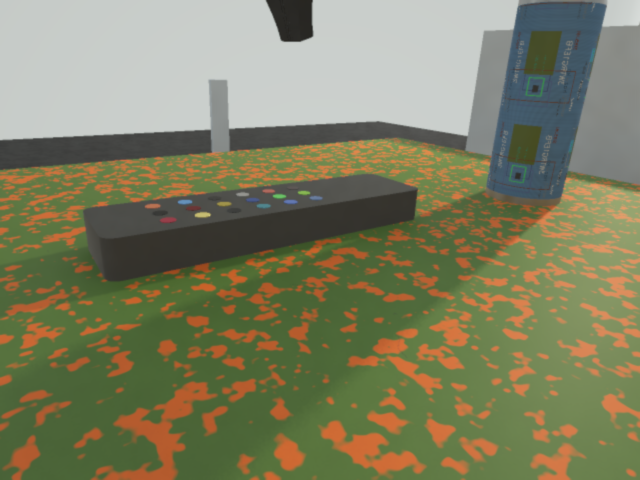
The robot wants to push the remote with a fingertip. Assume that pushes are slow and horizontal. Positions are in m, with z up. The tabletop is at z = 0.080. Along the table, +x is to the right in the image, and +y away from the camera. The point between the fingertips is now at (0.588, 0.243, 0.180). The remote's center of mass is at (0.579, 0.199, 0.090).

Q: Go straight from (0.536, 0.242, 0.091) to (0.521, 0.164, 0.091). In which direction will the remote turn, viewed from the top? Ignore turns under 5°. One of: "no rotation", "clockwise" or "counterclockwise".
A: counterclockwise
